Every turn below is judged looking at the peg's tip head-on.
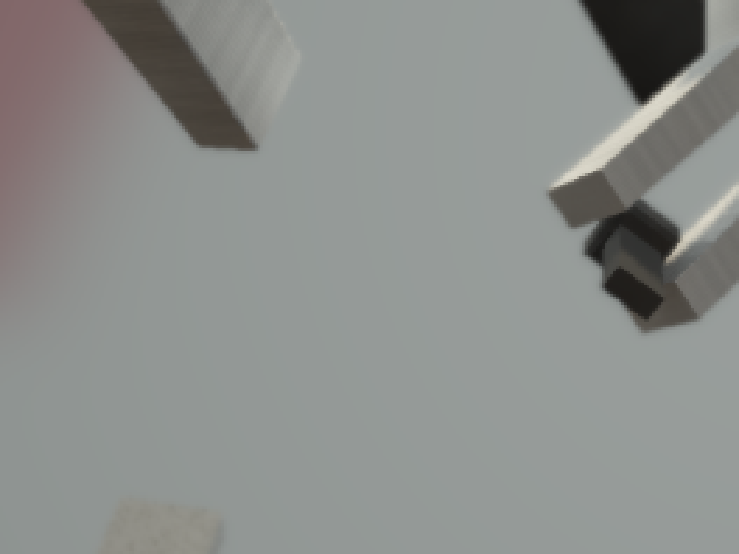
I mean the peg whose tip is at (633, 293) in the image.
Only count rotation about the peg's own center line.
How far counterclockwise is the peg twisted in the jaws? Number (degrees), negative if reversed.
+20

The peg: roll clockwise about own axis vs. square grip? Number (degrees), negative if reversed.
-20
